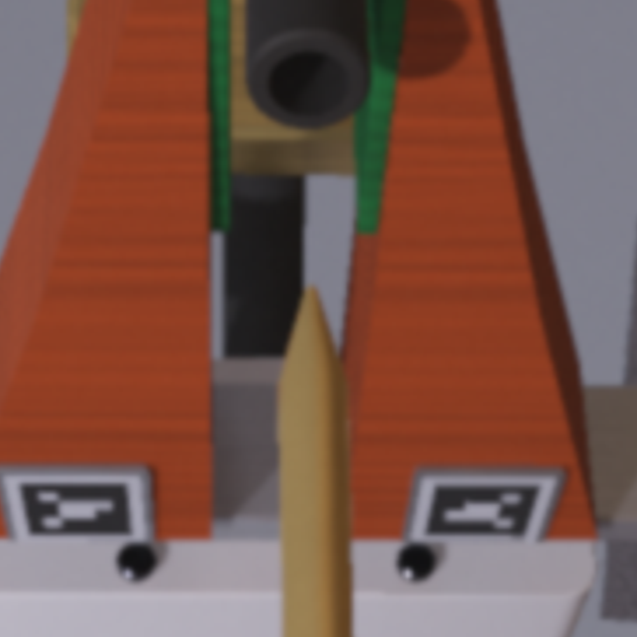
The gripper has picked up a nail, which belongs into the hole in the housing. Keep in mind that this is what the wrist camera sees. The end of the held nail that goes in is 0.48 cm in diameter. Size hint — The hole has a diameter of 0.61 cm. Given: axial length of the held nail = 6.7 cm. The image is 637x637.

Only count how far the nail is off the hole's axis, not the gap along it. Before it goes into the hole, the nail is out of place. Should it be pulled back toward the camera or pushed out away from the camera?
Pulled back
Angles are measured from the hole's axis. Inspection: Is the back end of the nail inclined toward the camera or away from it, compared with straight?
The back end is inclined 19° away from the camera.
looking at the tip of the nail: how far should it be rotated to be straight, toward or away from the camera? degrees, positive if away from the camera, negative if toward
+19°
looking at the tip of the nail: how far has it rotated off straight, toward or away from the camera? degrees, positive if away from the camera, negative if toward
-19°
